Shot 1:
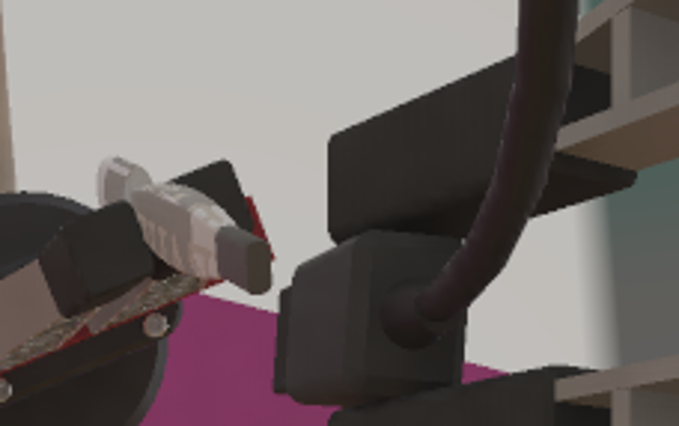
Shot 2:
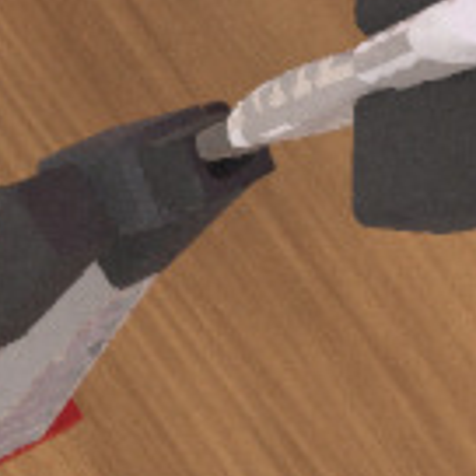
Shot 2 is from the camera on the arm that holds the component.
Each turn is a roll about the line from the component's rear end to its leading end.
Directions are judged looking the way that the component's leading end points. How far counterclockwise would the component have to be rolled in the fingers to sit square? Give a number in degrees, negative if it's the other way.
-12.3
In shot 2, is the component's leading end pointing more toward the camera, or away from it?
Away
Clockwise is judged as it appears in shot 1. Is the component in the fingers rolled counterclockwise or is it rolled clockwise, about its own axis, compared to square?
Clockwise
